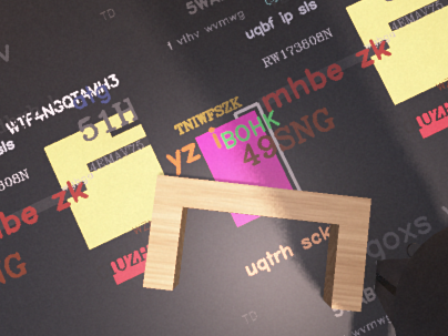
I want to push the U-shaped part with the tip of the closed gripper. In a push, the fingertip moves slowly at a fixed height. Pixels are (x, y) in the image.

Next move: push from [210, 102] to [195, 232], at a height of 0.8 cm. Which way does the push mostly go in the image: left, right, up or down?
down

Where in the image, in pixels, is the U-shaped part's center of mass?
[258, 225]

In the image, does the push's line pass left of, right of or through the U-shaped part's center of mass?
Left of it

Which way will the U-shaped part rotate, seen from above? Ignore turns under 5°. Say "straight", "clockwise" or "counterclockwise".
counterclockwise
